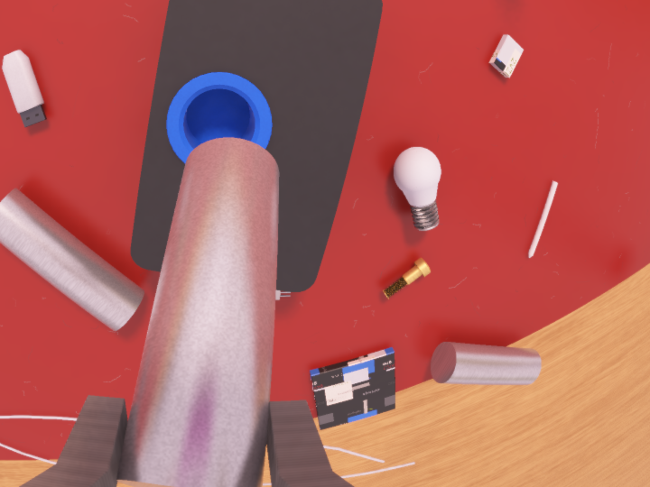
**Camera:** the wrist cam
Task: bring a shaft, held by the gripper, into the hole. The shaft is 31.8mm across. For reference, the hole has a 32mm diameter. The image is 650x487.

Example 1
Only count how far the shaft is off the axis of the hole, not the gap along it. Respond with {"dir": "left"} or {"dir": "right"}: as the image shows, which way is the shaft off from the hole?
{"dir": "right"}

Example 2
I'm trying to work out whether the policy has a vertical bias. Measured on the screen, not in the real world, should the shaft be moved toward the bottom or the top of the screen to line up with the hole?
Top

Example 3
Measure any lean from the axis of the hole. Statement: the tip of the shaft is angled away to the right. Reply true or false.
true

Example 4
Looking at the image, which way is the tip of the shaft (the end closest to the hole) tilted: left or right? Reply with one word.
right

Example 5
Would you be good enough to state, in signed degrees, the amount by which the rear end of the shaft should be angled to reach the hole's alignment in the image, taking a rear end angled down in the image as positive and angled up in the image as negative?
-29°
